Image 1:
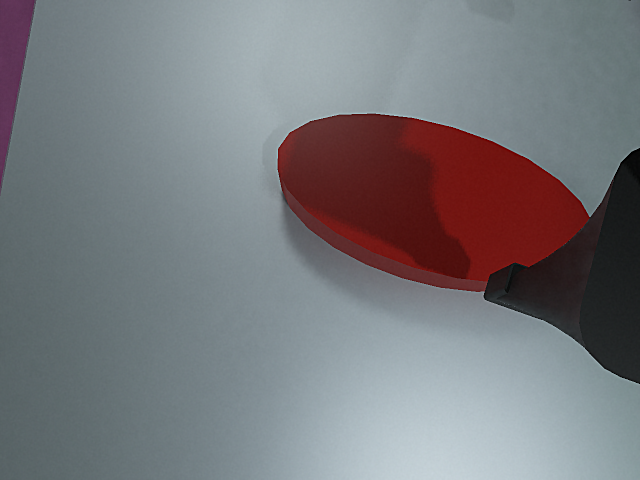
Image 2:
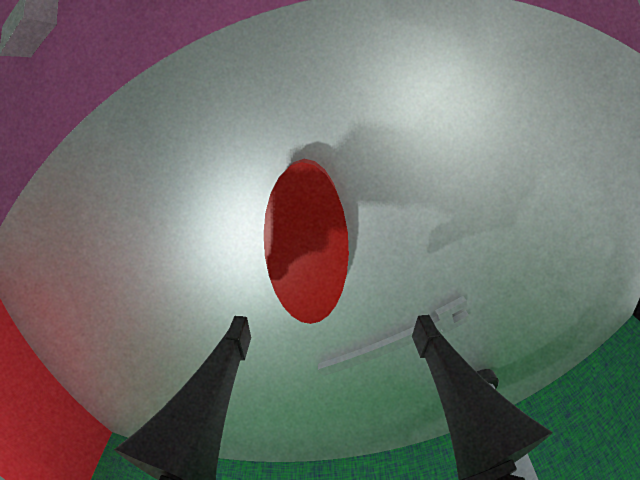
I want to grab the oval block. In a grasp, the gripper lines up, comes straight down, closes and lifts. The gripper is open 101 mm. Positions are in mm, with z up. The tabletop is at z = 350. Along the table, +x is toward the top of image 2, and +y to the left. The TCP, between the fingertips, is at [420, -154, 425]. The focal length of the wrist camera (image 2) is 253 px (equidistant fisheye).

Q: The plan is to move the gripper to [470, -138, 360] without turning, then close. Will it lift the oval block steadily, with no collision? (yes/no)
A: yes

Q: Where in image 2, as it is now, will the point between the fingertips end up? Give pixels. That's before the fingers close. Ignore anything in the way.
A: [308, 215]

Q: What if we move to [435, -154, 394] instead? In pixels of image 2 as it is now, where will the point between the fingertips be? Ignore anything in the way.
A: [331, 280]

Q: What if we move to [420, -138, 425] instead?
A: [307, 330]

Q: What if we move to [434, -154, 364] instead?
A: [329, 262]

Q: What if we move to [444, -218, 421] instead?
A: [441, 289]

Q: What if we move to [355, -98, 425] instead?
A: [257, 387]

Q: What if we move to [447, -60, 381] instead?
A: [202, 256]

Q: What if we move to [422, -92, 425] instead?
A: [232, 324]

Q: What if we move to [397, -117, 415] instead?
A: [278, 344]
